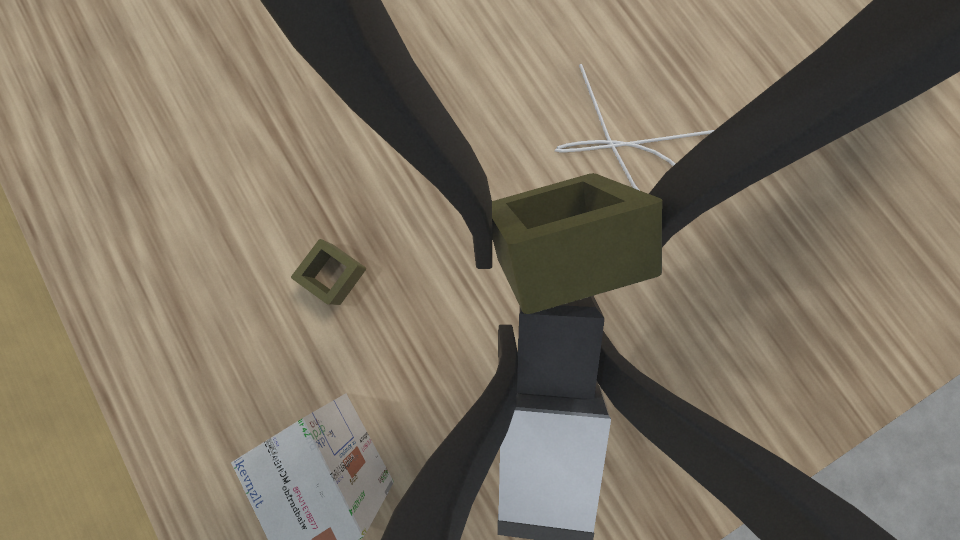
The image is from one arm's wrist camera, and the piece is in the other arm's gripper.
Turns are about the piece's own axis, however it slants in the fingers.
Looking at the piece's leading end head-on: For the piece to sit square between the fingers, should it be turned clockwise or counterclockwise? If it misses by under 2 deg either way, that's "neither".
counterclockwise
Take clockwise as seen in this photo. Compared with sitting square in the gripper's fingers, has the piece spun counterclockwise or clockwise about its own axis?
counterclockwise
